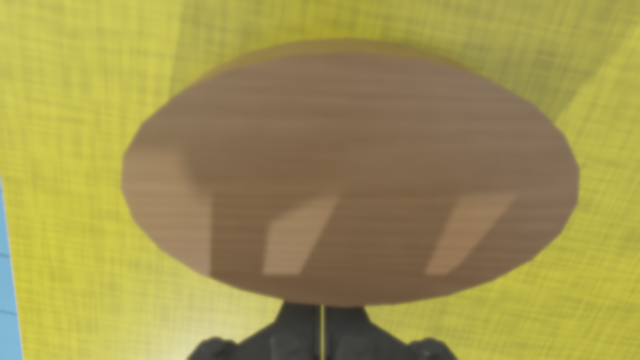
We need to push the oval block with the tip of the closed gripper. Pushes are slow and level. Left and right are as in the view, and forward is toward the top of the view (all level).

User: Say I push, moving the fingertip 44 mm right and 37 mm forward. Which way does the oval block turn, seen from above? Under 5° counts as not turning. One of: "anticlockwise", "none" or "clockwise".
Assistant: anticlockwise
